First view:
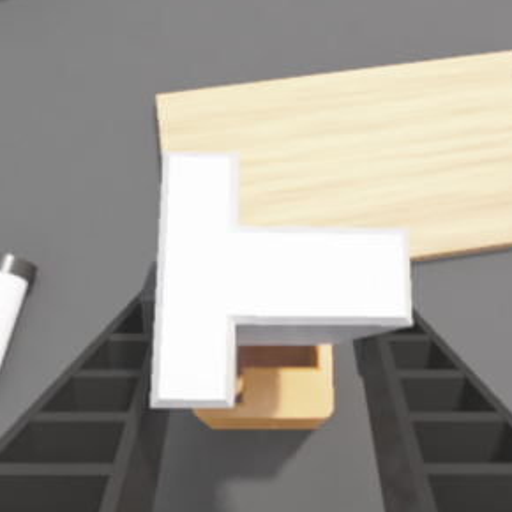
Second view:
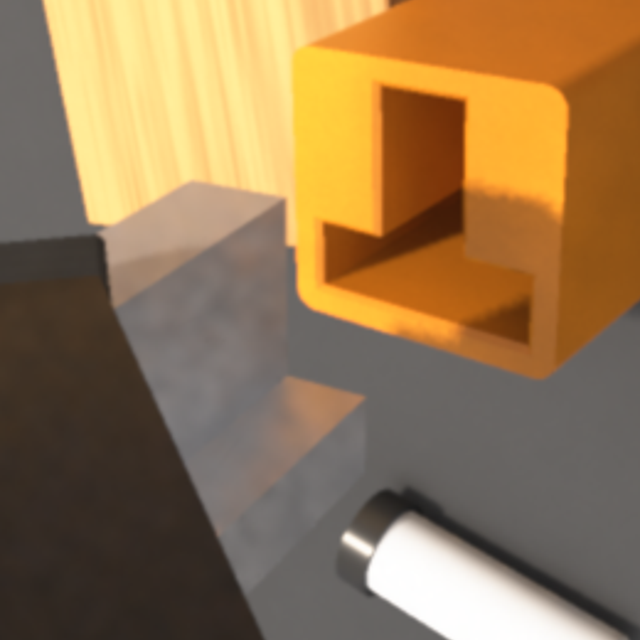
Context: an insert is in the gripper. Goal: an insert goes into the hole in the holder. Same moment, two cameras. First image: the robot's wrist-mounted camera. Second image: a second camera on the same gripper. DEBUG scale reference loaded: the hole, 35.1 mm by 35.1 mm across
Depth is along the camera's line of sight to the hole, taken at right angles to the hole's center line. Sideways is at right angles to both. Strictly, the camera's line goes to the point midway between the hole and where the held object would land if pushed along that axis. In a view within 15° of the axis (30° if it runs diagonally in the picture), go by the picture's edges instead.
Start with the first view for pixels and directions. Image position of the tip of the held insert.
[262, 319]
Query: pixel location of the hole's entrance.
[263, 345]
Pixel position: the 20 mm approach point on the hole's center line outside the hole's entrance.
[262, 334]
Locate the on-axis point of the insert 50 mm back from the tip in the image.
[270, 303]
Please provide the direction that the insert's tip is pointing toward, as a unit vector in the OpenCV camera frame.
[-0.06, 0.26, 0.96]
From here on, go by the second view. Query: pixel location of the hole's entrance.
[418, 208]
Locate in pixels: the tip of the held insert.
[245, 312]
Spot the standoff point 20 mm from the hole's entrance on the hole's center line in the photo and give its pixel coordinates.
[338, 257]
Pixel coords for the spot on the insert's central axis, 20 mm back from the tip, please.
[158, 376]
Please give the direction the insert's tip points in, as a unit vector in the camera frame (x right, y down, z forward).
[0.60, -0.32, 0.73]
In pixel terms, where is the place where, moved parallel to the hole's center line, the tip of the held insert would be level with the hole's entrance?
[417, 207]
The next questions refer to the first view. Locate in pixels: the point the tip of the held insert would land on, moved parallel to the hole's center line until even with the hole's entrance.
[263, 345]
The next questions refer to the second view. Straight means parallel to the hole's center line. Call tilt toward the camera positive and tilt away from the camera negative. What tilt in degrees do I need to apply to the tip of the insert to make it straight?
+8°
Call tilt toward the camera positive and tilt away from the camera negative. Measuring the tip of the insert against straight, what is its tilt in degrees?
-8°
